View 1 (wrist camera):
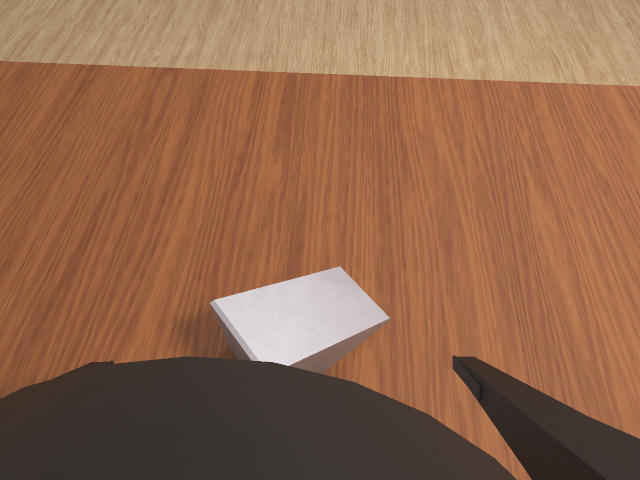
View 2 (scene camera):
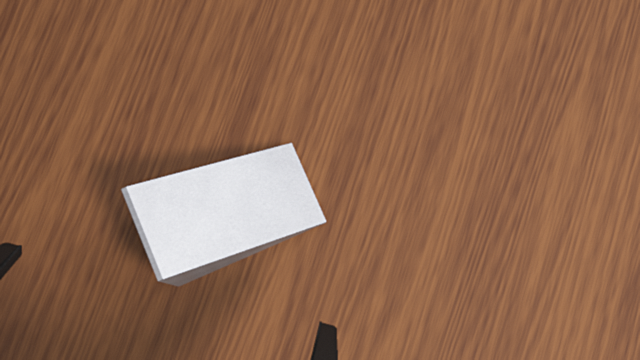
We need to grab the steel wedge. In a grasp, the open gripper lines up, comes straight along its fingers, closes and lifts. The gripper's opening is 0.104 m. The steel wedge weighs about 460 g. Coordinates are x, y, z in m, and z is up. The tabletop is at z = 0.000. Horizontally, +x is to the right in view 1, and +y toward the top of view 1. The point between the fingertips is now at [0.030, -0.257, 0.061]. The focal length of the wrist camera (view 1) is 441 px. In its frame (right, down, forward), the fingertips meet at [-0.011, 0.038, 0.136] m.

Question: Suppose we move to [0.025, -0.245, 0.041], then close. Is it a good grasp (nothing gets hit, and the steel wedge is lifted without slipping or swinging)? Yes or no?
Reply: No

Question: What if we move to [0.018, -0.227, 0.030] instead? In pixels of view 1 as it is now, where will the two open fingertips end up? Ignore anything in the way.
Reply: [134, 320] and [392, 316]

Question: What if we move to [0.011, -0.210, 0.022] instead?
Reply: [134, 292] and [370, 289]

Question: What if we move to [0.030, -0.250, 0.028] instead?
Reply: [152, 378] and [427, 374]

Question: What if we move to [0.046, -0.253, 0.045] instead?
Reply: [181, 372] and [484, 367]

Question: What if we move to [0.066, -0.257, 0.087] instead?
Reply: [215, 332] and [616, 327]

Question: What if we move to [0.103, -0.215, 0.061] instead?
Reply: [348, 253] and [634, 250]
